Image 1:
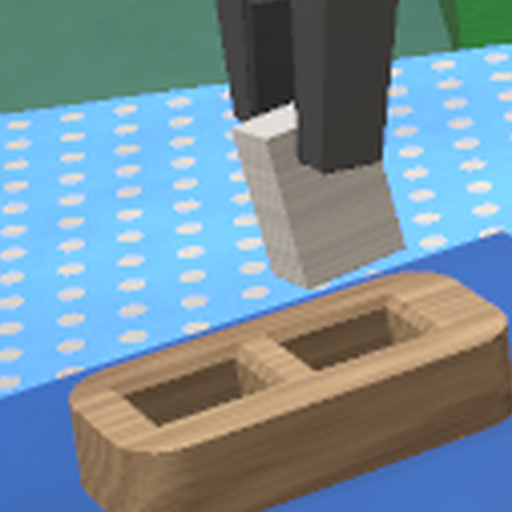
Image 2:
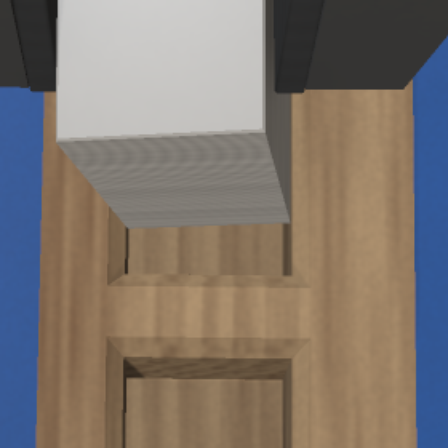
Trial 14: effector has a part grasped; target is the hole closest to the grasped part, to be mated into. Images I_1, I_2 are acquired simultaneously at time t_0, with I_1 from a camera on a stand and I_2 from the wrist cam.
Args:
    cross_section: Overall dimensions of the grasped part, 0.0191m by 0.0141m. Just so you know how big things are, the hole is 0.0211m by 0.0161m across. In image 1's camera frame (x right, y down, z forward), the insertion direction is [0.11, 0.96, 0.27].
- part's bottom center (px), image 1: [339, 262]
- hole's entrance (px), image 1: [352, 331]
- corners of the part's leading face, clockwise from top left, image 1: [273, 276], [369, 235], [406, 248], [308, 291]
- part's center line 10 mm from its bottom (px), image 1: [324, 207]
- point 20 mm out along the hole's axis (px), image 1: [338, 223]
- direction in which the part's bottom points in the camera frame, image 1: [0.25, 0.95, 0.17]
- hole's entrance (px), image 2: [210, 163]
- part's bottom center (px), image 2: [208, 116]
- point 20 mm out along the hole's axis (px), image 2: [218, 76]
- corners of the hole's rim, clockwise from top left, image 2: [127, 57], [294, 59], [293, 271], [124, 269]
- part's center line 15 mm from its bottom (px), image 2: [184, 57]
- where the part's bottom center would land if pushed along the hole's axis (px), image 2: [204, 168]
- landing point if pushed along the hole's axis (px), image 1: [348, 331]
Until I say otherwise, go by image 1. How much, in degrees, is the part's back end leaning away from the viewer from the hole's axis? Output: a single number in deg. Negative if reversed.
6.2
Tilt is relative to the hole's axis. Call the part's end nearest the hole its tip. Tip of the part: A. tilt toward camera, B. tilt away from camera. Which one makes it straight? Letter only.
B
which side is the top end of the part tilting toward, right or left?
left
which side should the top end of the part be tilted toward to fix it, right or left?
right
